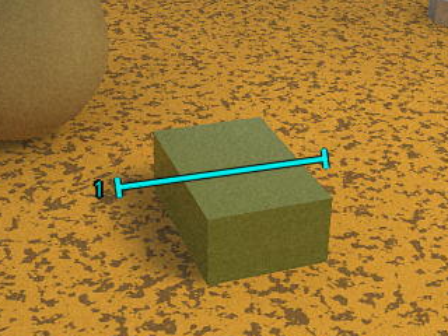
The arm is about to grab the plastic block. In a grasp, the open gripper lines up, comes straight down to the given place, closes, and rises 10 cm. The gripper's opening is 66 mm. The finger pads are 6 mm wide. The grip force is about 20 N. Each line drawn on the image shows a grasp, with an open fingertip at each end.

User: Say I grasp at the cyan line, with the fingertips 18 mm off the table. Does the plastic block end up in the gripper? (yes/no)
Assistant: yes
